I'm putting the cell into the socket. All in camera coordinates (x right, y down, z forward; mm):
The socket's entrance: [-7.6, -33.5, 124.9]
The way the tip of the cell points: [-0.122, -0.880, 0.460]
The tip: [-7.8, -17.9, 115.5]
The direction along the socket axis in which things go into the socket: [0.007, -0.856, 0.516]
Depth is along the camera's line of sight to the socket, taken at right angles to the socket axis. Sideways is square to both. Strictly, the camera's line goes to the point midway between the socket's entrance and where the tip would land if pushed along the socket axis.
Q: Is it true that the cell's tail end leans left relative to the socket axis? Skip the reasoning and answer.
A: no

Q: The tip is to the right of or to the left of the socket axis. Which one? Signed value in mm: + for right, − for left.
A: 0.0

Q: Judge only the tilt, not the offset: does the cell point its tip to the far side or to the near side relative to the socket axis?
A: near side
